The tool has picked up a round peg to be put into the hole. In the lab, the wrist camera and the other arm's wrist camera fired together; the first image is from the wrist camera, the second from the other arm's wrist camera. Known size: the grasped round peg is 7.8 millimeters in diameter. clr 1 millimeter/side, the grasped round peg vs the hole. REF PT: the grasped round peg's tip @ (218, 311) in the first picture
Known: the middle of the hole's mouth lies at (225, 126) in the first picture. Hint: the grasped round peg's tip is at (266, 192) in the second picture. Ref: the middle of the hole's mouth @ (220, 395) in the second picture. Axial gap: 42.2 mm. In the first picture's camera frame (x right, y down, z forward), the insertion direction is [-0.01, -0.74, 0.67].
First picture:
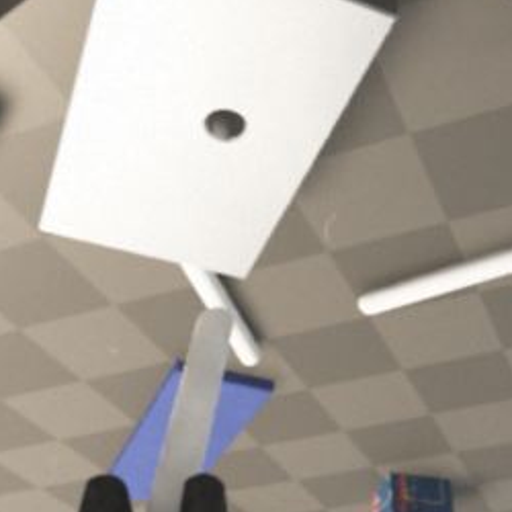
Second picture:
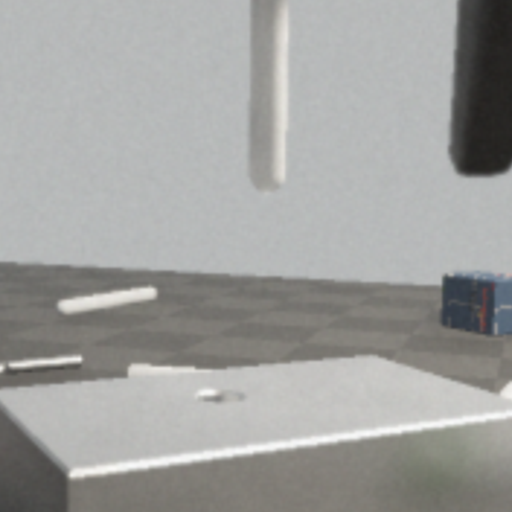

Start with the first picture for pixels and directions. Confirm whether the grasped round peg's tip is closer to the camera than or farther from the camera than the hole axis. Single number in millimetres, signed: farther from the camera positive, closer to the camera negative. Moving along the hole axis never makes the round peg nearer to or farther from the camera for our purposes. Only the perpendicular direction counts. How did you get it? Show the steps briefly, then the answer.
The first picture: leading end at (218, 311), hole at (225, 126)
The second picture: leading end at (266, 192), hole at (220, 395)
Let g be the gap along the axis, d the offset away from the first picture's camera, and s the offset to the right in the first picture
s ≈ 3.0 mm
In the first picture it looks 39.5 mm out along the axis: 0.68 g + 0.73 d - 0.01 s = 39.5
In the second picture it looks 43.8 mm out along the axis: 0.97 g + 0.15 d + 0.18 s = 43.8
Solving: g = 42.3 mm, d = 14.7 mm
Final answer: 14.7
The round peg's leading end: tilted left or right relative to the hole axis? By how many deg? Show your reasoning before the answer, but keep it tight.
Leading end at (218, 311)
30 mm back along its center line: (188, 431)
If it were straight, that would be at (205, 442)
The difference has a component of 17.6 px left
At about 5.36 px/mm, that's 17.6 / 5.36 = 3.3 mm
Its back end leans asin(3.3 / 30) = 6° that way, so its leading end points right
Final answer: 6° right
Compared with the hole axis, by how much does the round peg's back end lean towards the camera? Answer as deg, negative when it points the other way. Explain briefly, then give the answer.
Leading end at (218, 311)
30 mm back along its center line: (188, 431)
If it were straight, that would be at (205, 442)
The difference has a component of 8.3 px closer to the camera
At about 2.39 px/mm, that's 8.3 / 2.39 = 3.5 mm
Its back end leans asin(3.5 / 30) = 7° that way, so its leading end points farther from the camera
Final answer: 7
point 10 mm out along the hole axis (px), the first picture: (222, 155)
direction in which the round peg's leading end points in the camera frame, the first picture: [0.08, -0.65, 0.76]
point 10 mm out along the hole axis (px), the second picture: (220, 348)
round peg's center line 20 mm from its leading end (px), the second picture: (267, 98)
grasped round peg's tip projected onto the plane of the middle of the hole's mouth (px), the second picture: (262, 383)
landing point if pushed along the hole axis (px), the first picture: (233, 170)
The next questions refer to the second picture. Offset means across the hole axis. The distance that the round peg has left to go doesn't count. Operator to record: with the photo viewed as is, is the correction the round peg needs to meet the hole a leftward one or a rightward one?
Leftward
